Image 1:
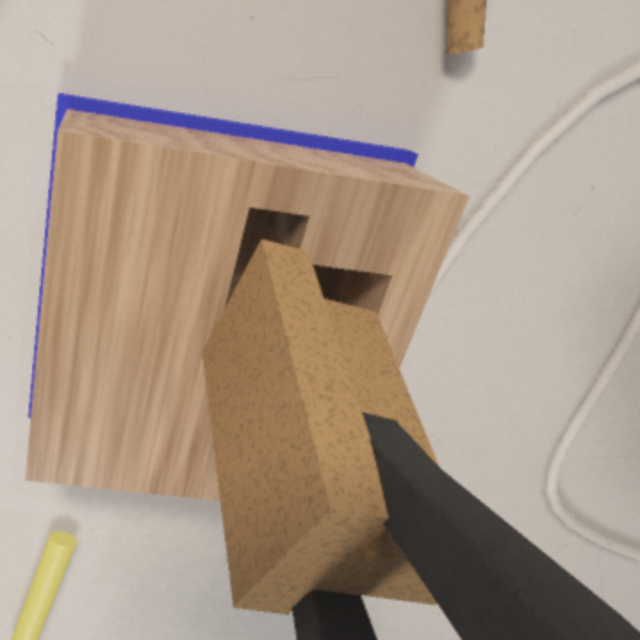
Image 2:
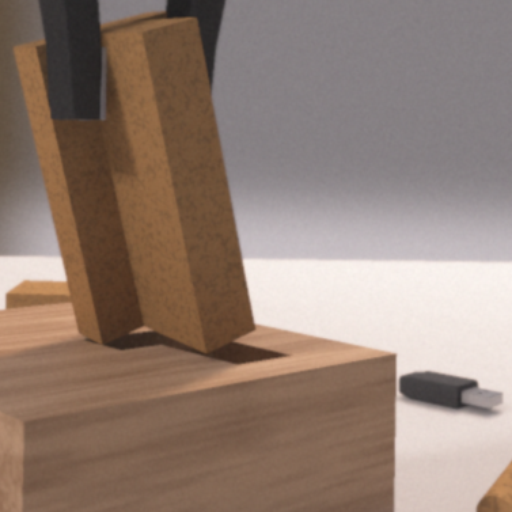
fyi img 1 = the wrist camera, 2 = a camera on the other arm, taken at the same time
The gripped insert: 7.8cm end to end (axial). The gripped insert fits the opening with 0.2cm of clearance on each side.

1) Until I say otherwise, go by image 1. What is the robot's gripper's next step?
Tilt the gripped insert's tail end 17 degrees up in the image, pivoting on its leading end. Turn it 8 degrees counterclockwise, as seen from its tail end. Shift the gripped insert 4 mm right and 4 mm up in the image. Then push it straight in.
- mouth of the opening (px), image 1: (306, 296)
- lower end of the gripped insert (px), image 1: (296, 315)
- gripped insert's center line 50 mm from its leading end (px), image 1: (337, 460)
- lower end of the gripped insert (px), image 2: (184, 322)
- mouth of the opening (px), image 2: (203, 344)
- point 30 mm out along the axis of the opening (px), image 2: (205, 229)
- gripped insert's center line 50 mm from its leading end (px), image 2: (146, 138)
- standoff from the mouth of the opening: 6 mm
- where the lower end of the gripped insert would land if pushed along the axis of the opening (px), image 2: (183, 344)
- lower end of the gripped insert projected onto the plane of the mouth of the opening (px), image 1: (291, 307)
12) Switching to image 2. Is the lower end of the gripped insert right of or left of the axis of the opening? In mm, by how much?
left, 5 mm
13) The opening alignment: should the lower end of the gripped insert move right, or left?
right
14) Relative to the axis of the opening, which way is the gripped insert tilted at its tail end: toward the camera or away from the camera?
toward
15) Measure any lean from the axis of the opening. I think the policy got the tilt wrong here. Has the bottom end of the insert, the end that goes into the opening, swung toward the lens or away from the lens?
away
